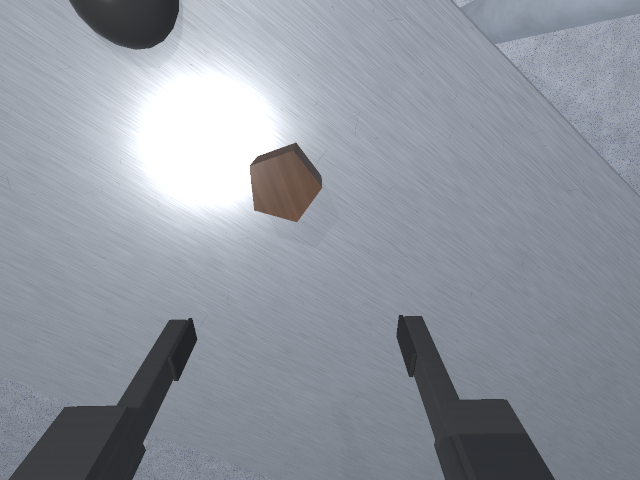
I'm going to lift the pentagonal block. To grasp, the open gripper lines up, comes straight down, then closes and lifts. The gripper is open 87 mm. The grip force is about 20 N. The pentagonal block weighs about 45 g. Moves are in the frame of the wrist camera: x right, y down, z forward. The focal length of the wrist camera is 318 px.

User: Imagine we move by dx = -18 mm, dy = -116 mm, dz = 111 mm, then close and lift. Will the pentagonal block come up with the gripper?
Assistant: No

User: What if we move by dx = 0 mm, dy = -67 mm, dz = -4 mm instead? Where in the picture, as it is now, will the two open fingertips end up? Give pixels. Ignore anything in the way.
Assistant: (191, 169) and (399, 166)

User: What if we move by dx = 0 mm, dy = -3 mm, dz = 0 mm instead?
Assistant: (195, 321) and (397, 317)

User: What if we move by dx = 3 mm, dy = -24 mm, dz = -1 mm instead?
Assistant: (200, 272) and (404, 269)

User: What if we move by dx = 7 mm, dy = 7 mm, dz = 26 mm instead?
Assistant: (228, 327) and (397, 324)

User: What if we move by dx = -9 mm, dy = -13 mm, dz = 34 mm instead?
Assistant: (203, 286) and (364, 284)

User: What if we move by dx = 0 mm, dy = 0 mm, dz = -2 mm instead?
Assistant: (193, 329) and (398, 326)

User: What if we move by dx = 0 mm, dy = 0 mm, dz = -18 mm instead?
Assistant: (176, 341) and (408, 337)
